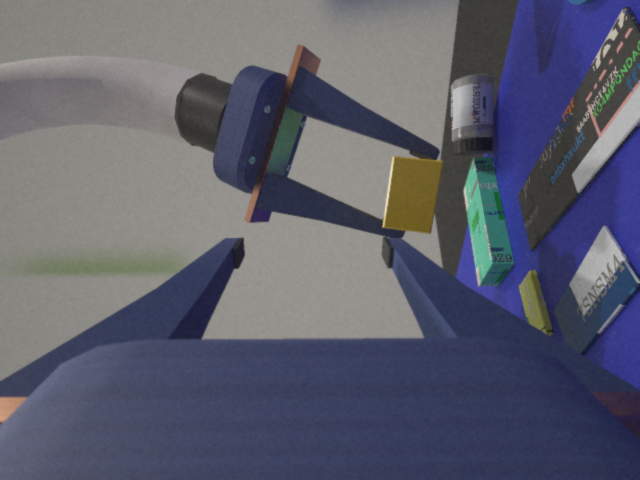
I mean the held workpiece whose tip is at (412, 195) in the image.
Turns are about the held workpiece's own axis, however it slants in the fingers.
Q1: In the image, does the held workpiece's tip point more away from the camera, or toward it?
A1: toward
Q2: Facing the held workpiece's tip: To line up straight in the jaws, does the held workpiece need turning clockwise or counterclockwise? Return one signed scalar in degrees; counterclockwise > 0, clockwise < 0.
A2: -14
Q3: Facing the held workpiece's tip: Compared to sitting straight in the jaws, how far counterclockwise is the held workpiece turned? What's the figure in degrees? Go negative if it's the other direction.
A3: 14
